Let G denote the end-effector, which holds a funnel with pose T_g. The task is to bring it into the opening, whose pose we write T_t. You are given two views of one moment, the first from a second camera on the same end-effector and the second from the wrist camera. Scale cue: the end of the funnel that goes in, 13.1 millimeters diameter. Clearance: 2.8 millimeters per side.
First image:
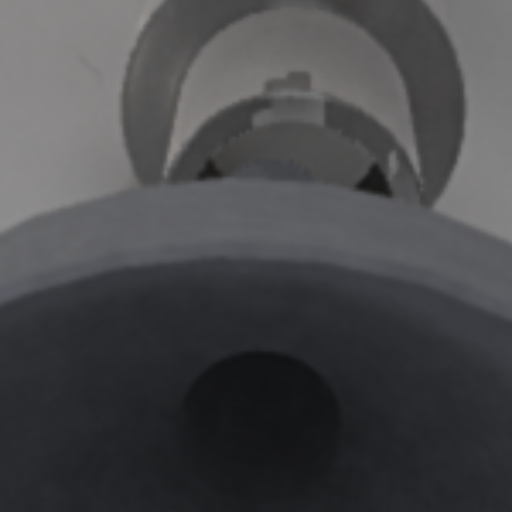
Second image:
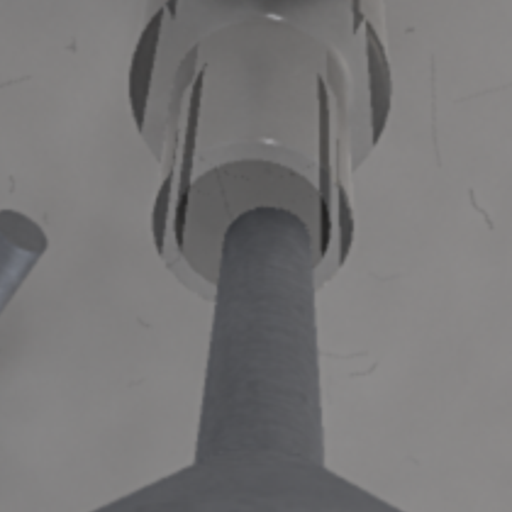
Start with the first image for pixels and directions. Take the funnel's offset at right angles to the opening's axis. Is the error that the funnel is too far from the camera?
No

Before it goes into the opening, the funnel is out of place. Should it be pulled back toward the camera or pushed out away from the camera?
Pushed out

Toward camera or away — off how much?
1 mm toward the camera.

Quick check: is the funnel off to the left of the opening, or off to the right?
It's off to the left.

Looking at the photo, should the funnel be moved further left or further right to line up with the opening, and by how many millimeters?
Further right, 2 mm

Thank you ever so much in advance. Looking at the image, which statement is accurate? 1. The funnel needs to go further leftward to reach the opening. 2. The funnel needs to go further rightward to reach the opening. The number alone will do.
2
